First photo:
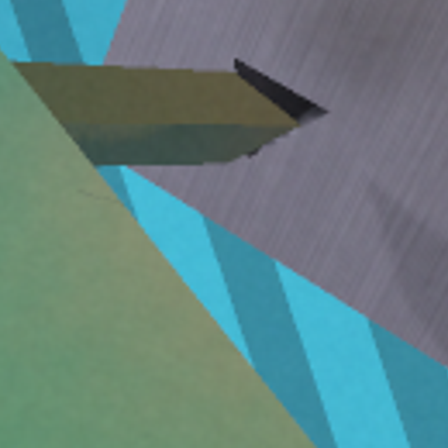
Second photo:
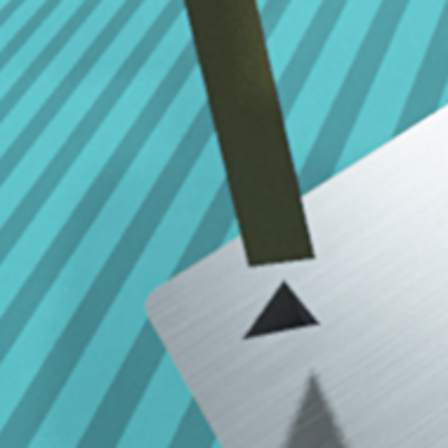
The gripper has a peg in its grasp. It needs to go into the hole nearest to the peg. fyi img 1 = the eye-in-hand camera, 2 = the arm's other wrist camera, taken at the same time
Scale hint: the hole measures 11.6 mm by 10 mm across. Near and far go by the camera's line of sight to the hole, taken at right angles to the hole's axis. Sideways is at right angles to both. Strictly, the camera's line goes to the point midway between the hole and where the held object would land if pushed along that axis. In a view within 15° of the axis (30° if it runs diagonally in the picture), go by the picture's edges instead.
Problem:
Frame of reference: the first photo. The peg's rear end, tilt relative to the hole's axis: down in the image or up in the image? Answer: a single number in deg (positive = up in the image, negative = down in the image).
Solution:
+20

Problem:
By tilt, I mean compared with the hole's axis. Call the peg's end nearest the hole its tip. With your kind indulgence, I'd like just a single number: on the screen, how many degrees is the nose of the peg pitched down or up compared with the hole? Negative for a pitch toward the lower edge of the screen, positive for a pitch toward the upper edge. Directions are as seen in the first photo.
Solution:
-20°

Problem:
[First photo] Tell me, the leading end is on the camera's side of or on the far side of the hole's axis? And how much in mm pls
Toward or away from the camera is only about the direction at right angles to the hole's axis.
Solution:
Camera's side, 4 mm

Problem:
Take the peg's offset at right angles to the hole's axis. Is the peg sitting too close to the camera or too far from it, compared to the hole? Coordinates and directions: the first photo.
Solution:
Too close

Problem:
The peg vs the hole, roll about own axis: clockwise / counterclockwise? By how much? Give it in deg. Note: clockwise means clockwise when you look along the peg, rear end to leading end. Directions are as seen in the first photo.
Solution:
Clockwise, 2 degrees
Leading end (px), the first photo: (253, 120)
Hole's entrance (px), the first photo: (269, 109)
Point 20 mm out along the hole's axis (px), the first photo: (180, 177)
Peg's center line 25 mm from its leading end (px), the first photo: (100, 118)
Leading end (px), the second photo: (285, 254)
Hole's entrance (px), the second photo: (281, 313)
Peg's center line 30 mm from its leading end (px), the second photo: (235, 41)
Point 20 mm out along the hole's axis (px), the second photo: (231, 209)
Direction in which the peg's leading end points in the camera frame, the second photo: [0.22, 0.96, 0.16]
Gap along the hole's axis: 10 mm
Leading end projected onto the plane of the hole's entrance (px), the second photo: (308, 305)
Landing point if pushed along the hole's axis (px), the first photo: (295, 88)

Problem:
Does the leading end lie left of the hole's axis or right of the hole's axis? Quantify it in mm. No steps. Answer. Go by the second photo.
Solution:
Right, 4 mm
